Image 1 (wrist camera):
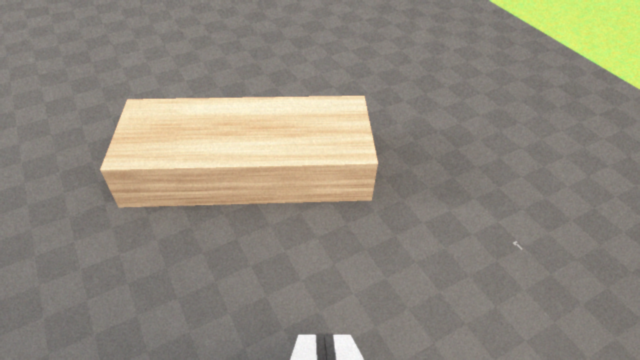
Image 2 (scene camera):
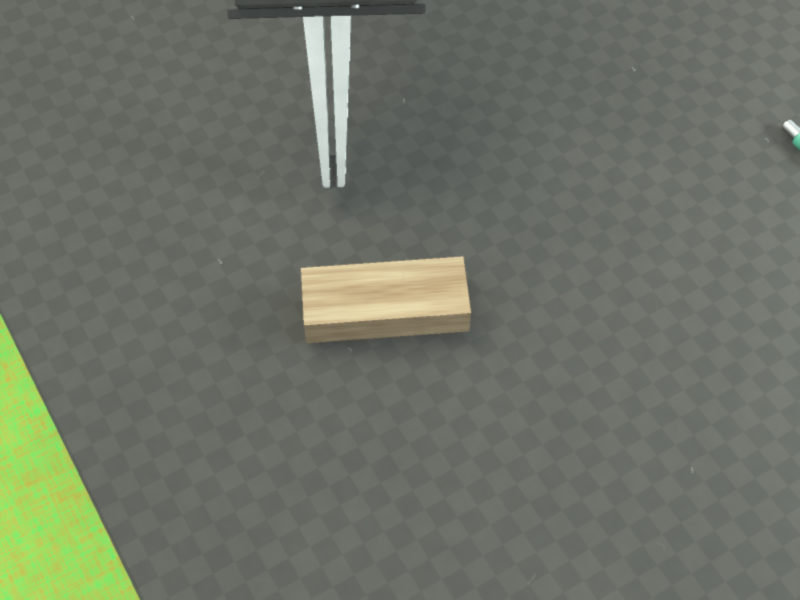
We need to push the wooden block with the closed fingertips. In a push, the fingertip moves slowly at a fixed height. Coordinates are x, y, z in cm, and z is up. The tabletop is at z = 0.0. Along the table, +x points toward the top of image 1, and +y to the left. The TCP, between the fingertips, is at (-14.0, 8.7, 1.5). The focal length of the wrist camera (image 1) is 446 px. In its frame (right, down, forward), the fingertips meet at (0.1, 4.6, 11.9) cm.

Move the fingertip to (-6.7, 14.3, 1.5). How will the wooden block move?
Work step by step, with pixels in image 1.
The push goes from (324, 350) to (174, 155).
In image 1, it goes mostly up.
The center of mass is at (247, 148). Projected to the push's height, it's at (246, 140).
The push's line passes left of the center of mass.
Pushing up, left of the center of mass, turns it clockwise.
Answer: It slides, and turns clockwise by about 15° (seen from above).
